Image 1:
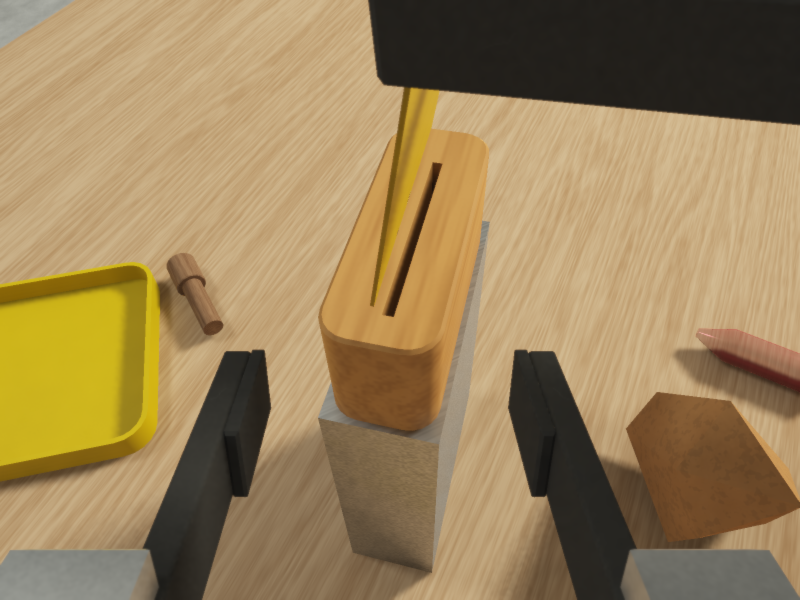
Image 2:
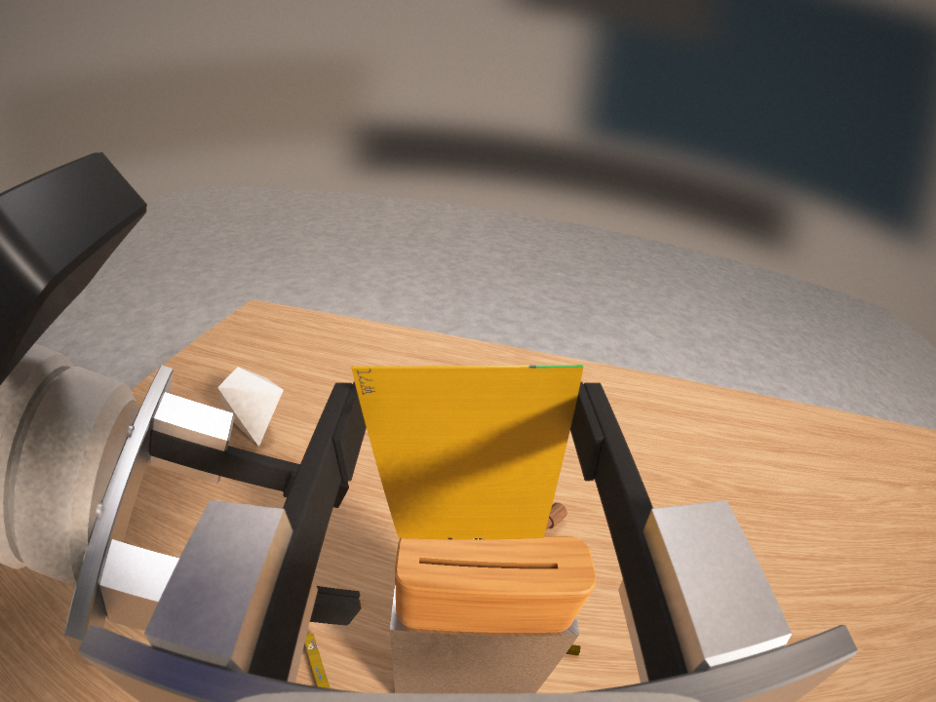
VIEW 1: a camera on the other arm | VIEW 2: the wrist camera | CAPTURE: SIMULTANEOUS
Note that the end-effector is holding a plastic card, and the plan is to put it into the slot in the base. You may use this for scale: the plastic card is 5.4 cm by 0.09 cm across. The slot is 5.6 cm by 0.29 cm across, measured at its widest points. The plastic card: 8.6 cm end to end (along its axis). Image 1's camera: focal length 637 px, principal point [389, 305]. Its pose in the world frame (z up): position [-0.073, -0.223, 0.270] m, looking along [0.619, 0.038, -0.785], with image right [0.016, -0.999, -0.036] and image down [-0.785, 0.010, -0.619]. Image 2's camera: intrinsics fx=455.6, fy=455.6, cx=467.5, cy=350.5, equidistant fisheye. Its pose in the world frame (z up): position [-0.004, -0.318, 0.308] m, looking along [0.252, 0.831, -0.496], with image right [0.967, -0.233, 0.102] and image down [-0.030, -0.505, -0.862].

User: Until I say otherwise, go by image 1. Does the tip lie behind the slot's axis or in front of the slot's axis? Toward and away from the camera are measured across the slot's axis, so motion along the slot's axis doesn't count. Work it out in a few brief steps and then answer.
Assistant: Image 1: tip at [403, 208], slot at [415, 231]
Image 2: tip at [470, 538], slot at [489, 564]
Let g be the gap along the axis, d the offset away from image 1's camera, and s the offset to the right in image 1
s ≈ -2.7 mm
In image 1 it looks 5.3 mm out along the axis: 0.71 g + 0.71 d + 0.01 s = 5.3
In image 2 it looks -9.2 mm across the axis (right is positive): 0.89 d + 0.46 s = -9.2
Solving: g = 16.4 mm, d = -8.9 mm
Answer: In front
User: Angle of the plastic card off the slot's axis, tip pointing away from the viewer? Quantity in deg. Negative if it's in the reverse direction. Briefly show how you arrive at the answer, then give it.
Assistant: If it were straight, the plastic card would be seen about 47° from end-on
It's seen about 39° from end-on
Its top leans 47 - 39 = 8° toward the viewer, so its tip points away from the viewer
Answer: 8
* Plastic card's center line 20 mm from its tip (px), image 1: [415, 146]
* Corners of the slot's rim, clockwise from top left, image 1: [432, 162], [442, 163], [393, 317], [381, 315]
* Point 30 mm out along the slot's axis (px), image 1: [414, 134]
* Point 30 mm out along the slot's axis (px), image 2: [501, 519]
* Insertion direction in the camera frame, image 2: [-0.10, 0.86, 0.50]
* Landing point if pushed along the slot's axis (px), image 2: [466, 562]
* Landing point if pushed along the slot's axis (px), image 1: [404, 257]
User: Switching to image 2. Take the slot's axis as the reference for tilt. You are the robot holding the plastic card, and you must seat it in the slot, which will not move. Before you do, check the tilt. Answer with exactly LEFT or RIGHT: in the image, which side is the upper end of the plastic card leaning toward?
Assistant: LEFT
